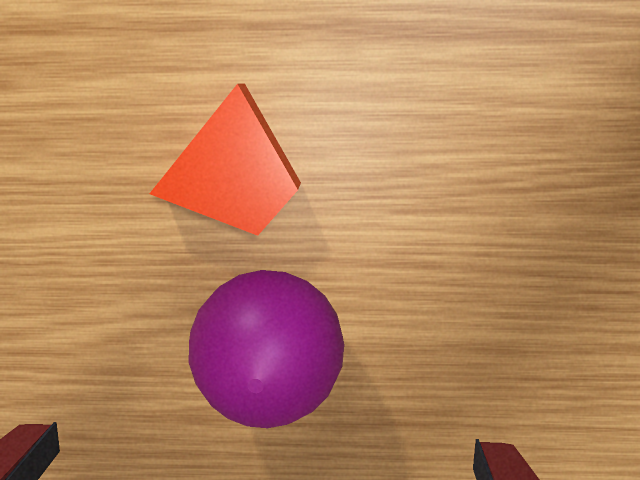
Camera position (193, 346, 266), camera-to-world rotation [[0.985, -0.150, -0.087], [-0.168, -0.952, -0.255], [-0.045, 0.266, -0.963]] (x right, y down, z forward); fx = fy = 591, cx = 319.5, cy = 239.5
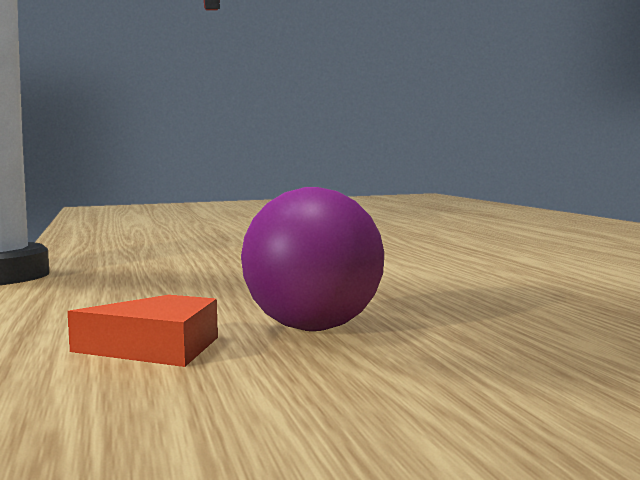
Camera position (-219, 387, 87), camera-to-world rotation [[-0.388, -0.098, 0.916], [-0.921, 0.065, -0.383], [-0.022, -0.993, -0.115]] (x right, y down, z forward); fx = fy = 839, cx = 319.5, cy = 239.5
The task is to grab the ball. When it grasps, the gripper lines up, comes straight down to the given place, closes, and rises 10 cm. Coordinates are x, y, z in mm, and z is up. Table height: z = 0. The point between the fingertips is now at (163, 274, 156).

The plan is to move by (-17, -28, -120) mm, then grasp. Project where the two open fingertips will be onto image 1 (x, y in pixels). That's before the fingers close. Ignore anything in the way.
(171, 333) and (382, 340)

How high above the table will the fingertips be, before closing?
36 mm

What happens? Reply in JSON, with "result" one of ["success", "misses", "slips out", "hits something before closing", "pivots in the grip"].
{"result": "success"}

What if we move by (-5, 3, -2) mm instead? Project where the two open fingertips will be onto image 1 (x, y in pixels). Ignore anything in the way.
(39, 423) and (449, 439)
